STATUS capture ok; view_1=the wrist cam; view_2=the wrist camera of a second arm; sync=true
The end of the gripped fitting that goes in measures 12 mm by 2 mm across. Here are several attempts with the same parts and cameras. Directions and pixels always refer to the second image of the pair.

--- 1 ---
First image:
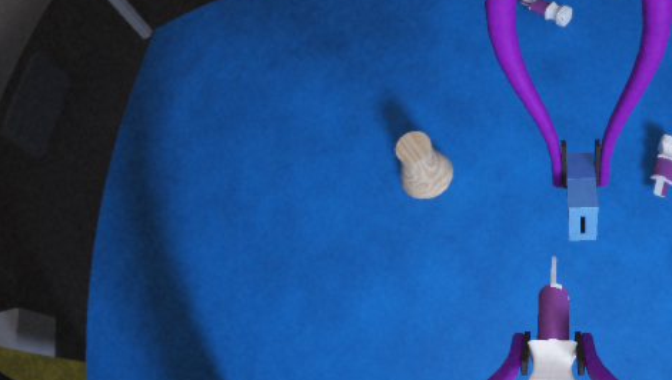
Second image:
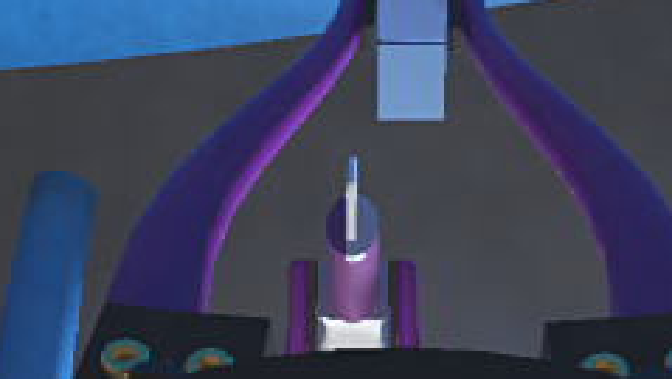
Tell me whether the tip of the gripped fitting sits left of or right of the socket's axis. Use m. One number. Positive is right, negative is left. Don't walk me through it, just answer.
-0.0130
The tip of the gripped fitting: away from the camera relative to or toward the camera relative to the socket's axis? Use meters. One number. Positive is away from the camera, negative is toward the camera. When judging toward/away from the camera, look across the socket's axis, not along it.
0.0004
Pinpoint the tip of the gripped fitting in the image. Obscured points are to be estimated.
x=351, y=170
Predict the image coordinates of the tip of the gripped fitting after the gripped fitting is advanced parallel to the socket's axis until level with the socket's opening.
x=349, y=92

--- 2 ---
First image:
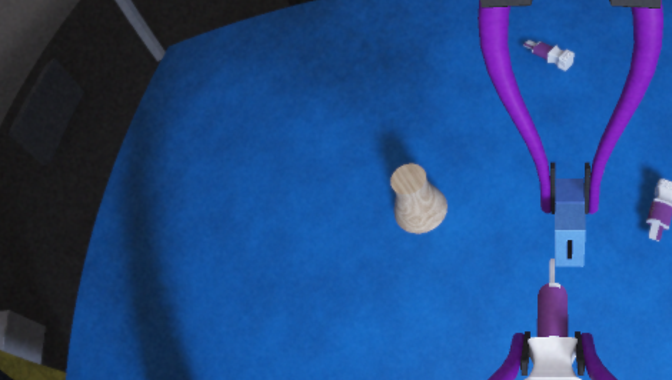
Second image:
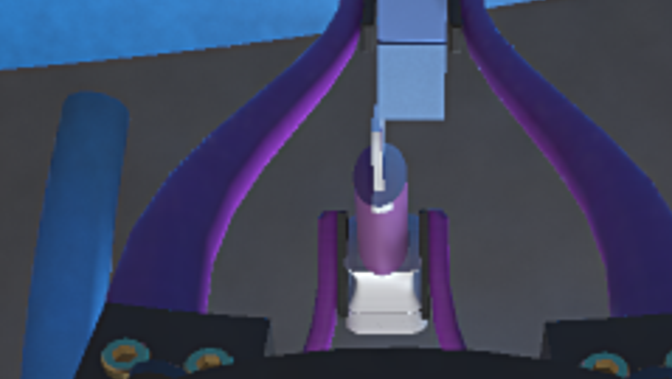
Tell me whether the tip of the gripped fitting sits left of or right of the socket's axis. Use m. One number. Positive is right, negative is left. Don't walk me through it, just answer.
-0.0073
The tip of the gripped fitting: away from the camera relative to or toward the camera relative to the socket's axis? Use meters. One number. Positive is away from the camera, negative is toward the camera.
0.0020
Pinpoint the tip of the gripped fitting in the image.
x=377, y=118
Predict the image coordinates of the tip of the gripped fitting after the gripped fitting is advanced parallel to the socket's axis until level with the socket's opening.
x=376, y=88

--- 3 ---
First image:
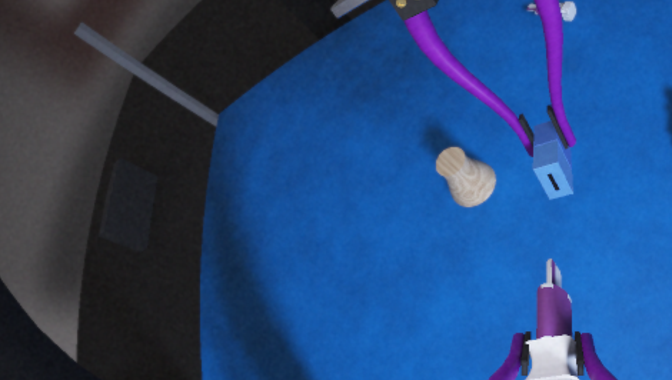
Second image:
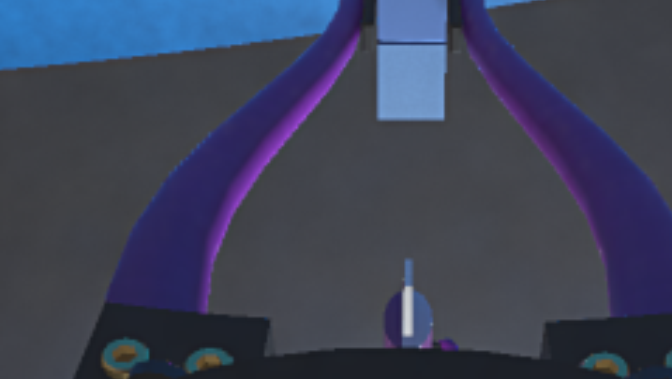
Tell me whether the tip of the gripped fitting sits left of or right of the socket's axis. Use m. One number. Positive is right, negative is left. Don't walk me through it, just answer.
-0.0001
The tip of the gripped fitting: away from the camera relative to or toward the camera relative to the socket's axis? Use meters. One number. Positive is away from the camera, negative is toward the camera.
-0.0001
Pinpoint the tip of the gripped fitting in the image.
x=408, y=272
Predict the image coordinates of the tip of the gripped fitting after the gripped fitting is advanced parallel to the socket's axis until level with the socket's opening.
x=410, y=93

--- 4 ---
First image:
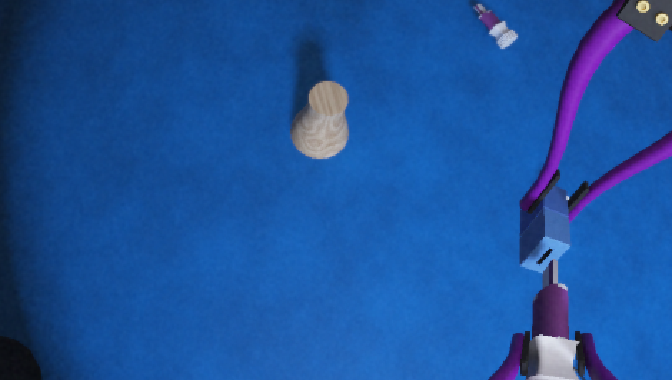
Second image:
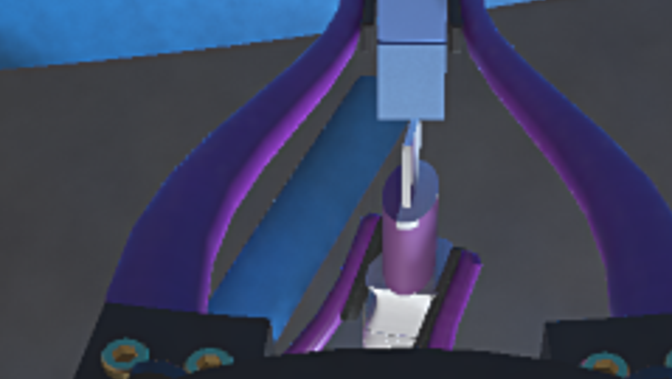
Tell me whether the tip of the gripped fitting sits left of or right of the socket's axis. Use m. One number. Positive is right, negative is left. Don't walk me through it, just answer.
0.0001
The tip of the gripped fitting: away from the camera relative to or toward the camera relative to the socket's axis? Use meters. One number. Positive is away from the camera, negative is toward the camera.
-0.0039
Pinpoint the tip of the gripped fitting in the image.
x=411, y=131
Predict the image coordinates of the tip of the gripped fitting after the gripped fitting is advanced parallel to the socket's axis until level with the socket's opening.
x=411, y=101

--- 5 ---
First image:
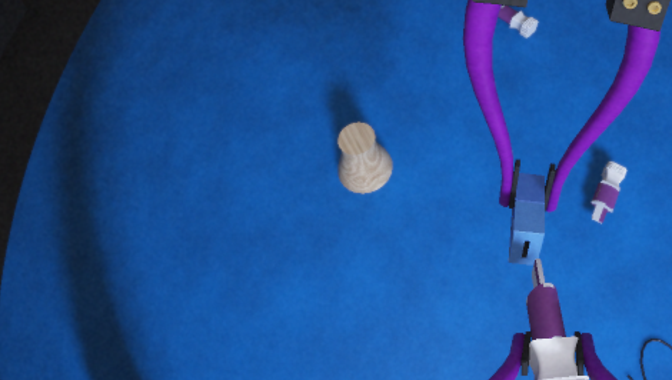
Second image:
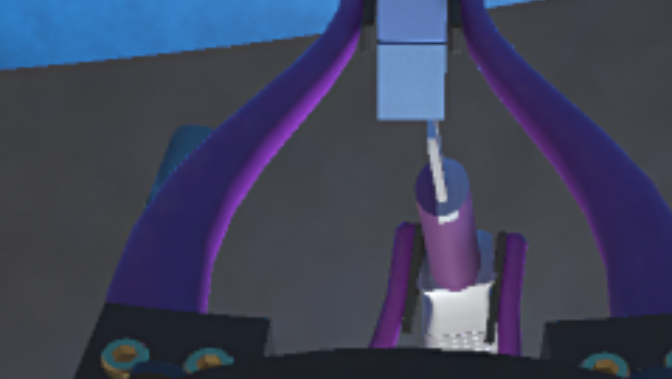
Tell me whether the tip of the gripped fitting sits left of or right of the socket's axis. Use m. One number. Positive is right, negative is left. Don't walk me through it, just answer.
0.0044
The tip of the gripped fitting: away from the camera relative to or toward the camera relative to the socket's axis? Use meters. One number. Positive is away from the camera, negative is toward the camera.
-0.0005
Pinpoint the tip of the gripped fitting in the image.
x=431, y=126
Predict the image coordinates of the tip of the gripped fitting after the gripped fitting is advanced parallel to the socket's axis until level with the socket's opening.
x=432, y=94

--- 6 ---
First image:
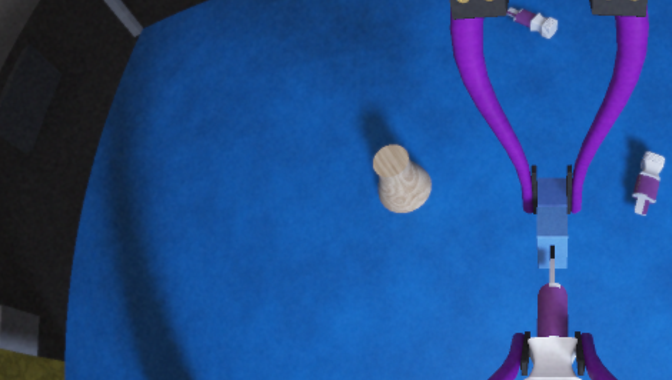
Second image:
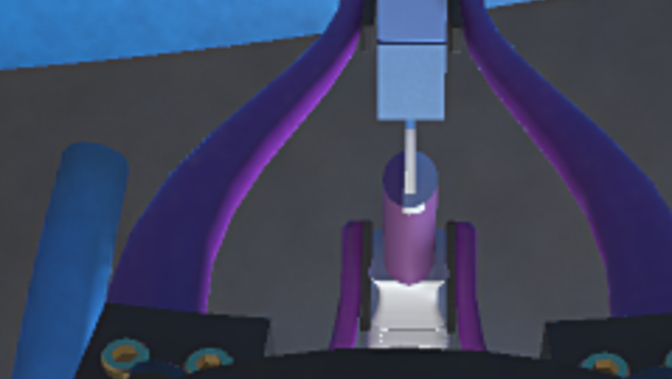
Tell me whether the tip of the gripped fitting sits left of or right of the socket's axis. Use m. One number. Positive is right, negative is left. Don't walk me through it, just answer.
0.0000
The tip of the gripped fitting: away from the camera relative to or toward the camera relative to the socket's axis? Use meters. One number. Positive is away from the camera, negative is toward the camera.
0.0000
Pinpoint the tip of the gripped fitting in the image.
x=410, y=116
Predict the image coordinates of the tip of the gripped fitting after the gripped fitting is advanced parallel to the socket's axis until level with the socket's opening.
x=411, y=92
